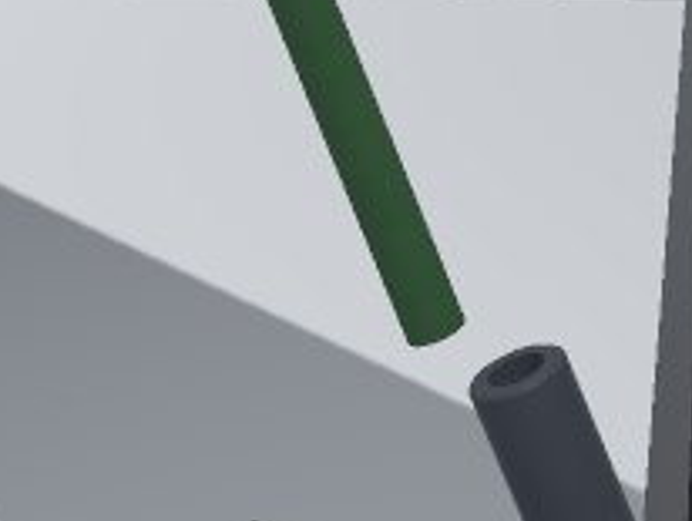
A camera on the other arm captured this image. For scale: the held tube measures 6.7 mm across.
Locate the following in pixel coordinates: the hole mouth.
[515, 369]
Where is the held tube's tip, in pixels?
[436, 330]
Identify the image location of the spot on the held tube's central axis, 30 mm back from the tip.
[334, 81]
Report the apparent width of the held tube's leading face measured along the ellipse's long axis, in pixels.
62 px
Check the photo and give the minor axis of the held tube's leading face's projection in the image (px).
22 px
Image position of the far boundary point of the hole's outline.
[510, 358]
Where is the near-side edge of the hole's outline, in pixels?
[520, 380]
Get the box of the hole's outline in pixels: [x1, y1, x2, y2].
[486, 352, 544, 386]
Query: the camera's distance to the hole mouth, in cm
29.2 cm
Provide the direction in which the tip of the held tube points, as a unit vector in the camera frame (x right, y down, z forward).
[0.36, 0.92, 0.16]
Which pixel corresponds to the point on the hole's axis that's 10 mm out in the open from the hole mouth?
[482, 289]
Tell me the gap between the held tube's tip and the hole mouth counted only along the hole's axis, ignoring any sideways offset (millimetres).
8.9 mm
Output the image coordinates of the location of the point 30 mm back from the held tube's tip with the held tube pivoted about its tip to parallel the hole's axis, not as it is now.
[330, 81]
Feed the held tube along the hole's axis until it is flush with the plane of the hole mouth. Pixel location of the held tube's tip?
[467, 403]
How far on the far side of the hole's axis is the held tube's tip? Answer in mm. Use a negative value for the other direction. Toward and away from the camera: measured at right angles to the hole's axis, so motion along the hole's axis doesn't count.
-3.0
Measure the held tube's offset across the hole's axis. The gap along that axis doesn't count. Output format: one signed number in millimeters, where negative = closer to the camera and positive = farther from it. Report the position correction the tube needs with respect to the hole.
3.0
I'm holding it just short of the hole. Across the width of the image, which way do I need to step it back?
To the right.
